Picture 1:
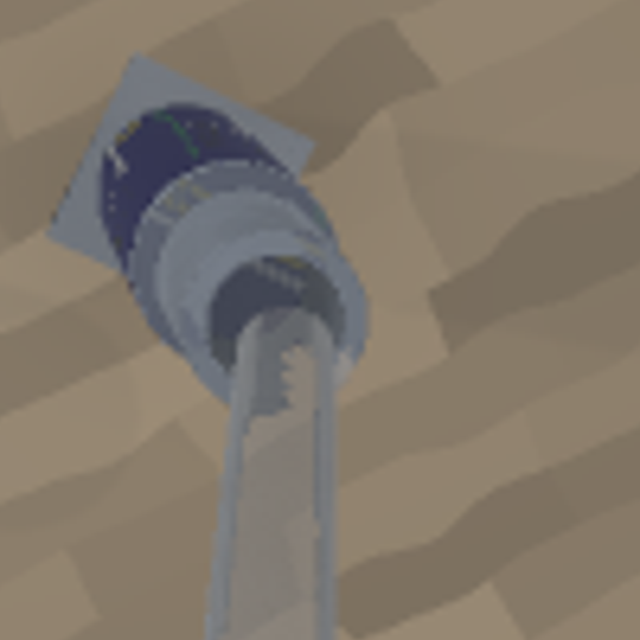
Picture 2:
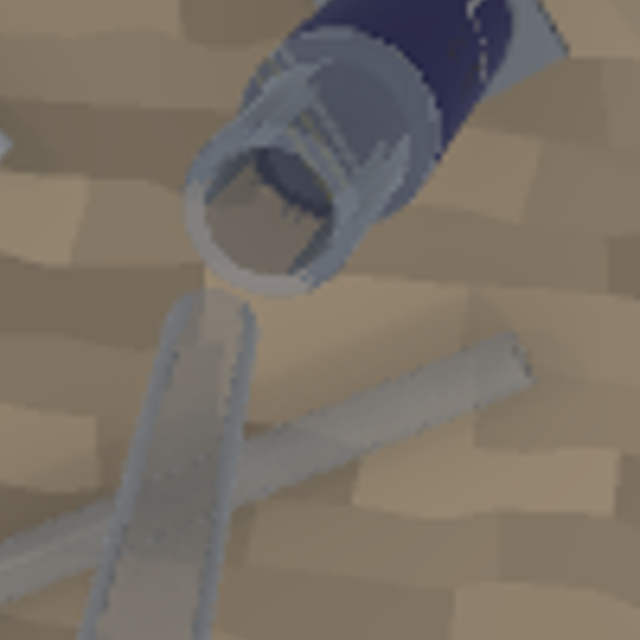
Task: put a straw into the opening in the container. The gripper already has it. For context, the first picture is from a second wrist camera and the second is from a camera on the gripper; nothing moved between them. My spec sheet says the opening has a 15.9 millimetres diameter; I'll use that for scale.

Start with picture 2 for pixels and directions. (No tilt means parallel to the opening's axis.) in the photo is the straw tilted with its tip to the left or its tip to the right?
left
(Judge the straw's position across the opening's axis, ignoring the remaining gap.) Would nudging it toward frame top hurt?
No
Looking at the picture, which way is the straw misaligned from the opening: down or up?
Down
